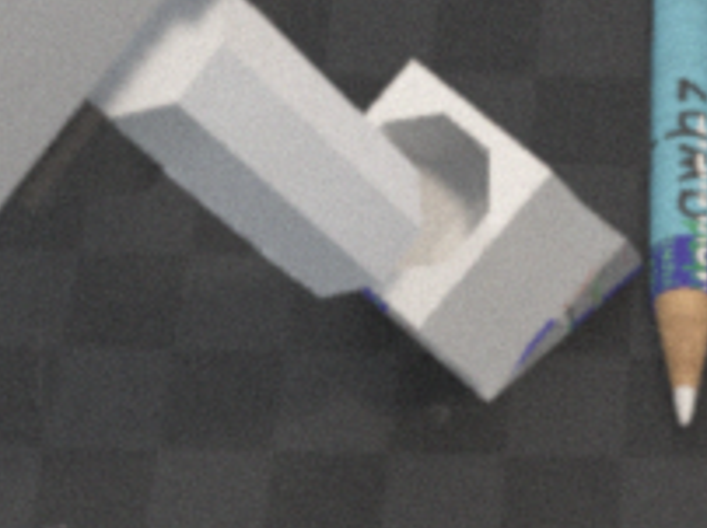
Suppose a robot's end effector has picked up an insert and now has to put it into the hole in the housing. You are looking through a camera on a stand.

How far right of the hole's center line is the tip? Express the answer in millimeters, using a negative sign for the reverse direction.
-8.2
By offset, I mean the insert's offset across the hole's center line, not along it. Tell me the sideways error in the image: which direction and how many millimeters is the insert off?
Left, 8.2 mm
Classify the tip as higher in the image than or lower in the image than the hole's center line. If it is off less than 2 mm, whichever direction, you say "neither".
Lower
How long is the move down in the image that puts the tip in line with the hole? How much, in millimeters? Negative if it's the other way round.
-9.2
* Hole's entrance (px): (414,191)
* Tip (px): (345,216)
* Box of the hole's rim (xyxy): [339, 113, 490, 270]
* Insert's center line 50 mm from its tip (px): (241,121)
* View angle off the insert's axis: 30°
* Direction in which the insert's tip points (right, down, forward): [0.34, 0.42, 0.84]
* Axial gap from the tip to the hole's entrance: 14.6 mm
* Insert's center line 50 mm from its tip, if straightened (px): (241,121)
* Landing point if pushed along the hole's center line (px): (373,241)
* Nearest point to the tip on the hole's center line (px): (387,165)
